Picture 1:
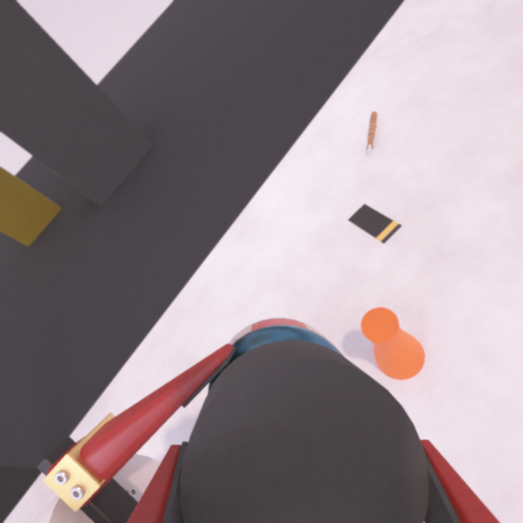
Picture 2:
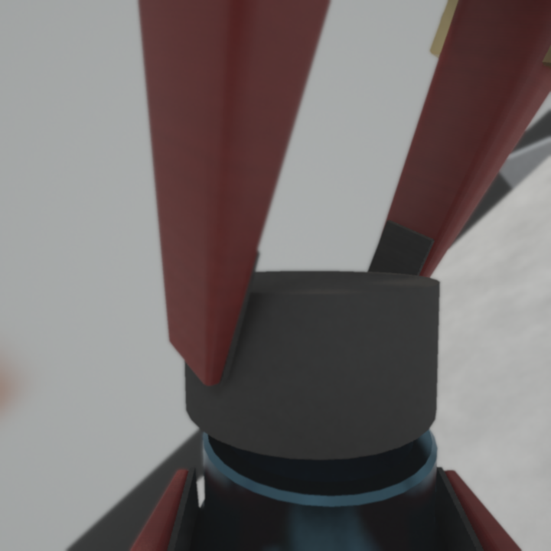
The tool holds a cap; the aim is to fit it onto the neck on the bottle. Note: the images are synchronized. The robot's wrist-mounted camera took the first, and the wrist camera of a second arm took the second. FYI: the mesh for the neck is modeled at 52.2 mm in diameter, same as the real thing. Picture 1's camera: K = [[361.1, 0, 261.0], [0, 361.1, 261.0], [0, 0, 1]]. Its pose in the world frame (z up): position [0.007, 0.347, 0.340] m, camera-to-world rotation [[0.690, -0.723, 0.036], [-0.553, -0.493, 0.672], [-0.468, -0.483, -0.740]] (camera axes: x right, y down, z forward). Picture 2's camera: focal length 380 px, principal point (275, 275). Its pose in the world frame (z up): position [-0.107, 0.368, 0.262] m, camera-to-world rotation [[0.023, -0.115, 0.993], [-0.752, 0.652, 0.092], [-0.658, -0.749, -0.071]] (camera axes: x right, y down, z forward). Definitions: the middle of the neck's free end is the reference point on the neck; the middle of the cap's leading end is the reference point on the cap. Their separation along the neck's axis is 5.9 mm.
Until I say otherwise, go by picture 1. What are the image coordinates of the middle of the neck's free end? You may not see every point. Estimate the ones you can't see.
(289, 435)
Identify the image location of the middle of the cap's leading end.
(291, 434)
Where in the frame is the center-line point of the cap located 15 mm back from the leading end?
(298, 458)
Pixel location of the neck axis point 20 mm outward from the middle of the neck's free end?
(296, 469)
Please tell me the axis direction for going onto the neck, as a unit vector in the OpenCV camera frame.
[-0.01, 0.04, 1.00]
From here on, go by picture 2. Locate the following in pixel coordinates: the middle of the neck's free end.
(316, 422)
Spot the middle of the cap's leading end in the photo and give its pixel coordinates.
(307, 393)
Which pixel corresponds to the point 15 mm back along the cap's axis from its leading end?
(307, 331)
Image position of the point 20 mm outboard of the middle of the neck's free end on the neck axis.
(317, 338)
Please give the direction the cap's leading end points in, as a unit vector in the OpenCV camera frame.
[0.01, 1.00, 0.08]
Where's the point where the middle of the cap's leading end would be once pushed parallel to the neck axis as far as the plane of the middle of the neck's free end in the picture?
(307, 417)
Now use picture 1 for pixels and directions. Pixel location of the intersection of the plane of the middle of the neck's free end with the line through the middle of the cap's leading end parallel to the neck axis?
(289, 426)
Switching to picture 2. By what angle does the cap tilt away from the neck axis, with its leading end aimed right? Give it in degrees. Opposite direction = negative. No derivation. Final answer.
0.3
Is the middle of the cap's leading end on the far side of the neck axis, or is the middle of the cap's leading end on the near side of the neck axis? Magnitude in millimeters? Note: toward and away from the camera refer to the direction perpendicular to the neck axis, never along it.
far side, 2 mm
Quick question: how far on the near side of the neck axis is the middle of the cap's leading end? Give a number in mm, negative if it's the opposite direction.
-2
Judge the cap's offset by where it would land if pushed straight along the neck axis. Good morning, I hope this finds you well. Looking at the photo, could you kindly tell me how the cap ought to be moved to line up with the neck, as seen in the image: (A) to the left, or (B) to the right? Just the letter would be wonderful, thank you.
B
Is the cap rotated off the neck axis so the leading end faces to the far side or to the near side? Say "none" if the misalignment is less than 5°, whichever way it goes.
none
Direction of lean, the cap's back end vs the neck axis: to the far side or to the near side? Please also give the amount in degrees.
far side, 2.0°
